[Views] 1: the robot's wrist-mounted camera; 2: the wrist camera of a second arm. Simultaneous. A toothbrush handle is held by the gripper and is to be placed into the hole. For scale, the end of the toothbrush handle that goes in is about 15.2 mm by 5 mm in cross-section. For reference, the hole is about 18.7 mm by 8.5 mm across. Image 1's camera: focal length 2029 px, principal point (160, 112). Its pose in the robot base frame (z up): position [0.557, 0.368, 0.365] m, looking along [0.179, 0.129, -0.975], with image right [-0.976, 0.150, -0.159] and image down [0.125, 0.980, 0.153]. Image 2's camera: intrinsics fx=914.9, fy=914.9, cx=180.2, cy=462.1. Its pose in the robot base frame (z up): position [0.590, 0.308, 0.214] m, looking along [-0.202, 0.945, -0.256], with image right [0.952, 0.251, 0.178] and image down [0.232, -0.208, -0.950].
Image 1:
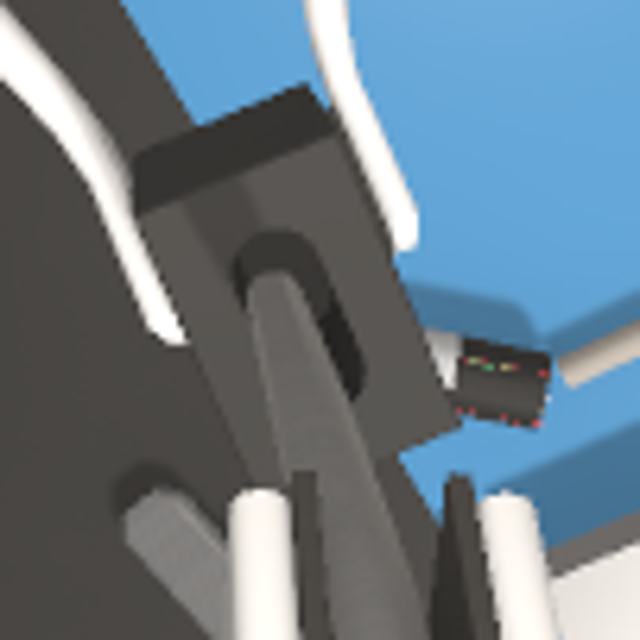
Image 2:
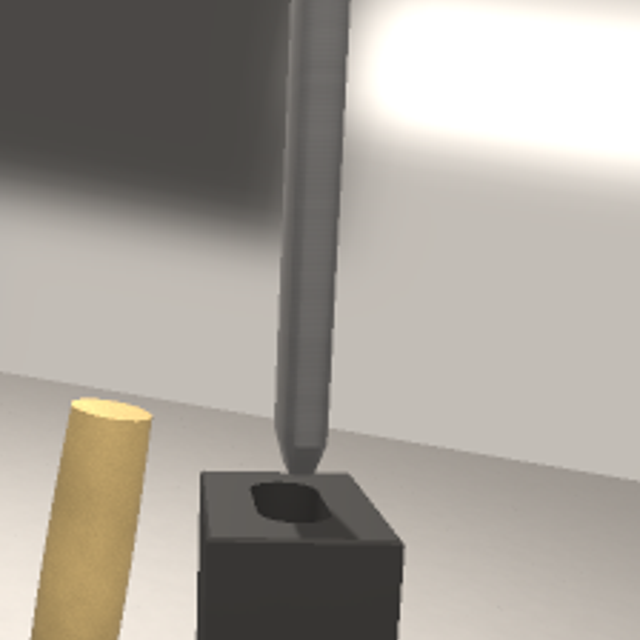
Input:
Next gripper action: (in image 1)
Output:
It's lined up and straight, so push it straight in.
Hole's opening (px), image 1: (298, 323)
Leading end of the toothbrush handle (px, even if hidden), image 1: (293, 339)
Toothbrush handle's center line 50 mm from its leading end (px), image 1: (347, 521)
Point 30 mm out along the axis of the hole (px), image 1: (326, 412)
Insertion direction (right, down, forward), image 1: [0.00, -0.13, 0.99]
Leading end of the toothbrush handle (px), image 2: (298, 467)
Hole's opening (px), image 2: (288, 500)
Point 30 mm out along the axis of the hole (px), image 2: (300, 242)
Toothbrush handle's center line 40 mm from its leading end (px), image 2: (314, 110)
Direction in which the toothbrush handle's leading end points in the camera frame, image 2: [-0.02, 0.98, 0.22]
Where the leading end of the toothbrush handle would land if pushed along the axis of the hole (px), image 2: (296, 500)
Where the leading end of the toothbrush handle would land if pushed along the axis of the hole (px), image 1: (290, 329)
